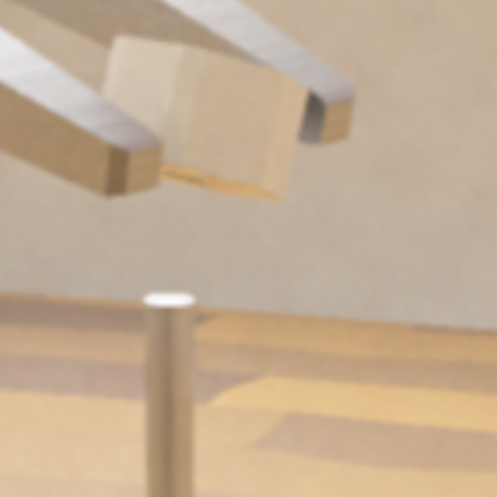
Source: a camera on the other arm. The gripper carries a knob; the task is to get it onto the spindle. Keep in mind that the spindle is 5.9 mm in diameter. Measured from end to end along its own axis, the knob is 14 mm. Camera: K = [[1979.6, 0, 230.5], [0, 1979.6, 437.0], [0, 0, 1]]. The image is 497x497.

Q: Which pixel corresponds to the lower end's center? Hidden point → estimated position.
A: (182, 177)
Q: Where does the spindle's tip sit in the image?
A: (169, 299)
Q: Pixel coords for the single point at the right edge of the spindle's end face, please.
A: (194, 299)
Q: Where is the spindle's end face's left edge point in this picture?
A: (144, 299)
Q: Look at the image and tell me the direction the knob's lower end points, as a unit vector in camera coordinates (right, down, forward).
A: [-0.23, 0.97, 0.05]
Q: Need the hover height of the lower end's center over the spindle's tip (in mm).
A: 14.1 mm
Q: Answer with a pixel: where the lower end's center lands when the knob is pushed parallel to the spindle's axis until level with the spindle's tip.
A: (182, 294)
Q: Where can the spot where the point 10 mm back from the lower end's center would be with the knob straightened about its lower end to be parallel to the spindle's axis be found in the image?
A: (182, 91)
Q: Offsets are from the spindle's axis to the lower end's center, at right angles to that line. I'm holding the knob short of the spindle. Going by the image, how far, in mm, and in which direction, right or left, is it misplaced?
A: 1.6 mm, right
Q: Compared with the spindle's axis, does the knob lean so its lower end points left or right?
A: left
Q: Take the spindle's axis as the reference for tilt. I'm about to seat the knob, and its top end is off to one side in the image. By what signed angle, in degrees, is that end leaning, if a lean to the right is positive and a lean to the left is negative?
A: 13°
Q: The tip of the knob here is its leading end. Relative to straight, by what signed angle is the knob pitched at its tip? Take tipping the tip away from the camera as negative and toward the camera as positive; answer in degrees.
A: +12°
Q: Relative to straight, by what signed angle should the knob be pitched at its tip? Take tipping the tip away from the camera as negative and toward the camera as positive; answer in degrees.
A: -12°
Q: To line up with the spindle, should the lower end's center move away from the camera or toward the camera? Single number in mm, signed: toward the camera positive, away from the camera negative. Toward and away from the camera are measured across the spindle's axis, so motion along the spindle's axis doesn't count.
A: 3.1
